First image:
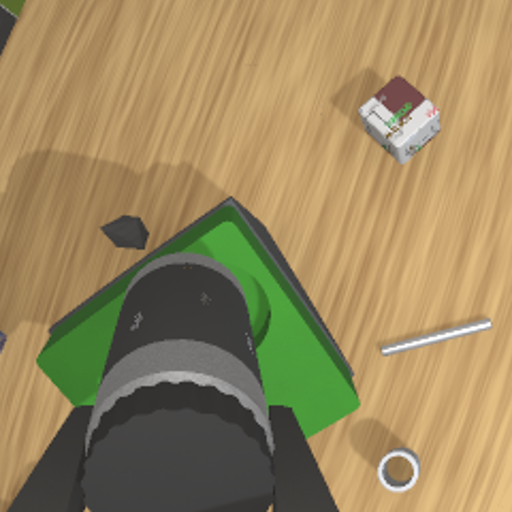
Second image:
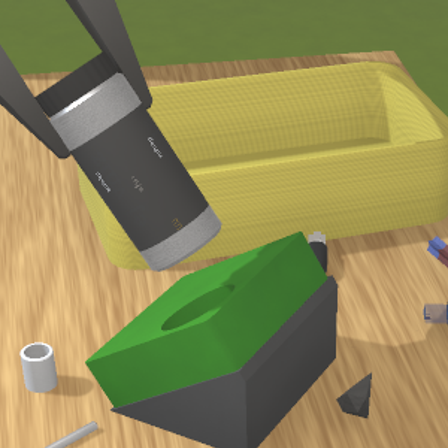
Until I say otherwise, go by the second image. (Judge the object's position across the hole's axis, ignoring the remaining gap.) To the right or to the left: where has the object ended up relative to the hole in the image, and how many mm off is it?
To the right, 11.8 mm
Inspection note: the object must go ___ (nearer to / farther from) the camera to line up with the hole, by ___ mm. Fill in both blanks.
Farther from, 12.5 mm
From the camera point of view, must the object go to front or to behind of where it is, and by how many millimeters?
To behind, 12.5 mm
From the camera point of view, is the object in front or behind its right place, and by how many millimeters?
In front, 12.5 mm
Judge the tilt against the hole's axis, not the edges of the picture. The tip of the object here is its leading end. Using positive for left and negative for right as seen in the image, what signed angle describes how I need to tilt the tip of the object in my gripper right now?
3°
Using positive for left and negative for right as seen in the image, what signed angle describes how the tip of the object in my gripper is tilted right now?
-3°
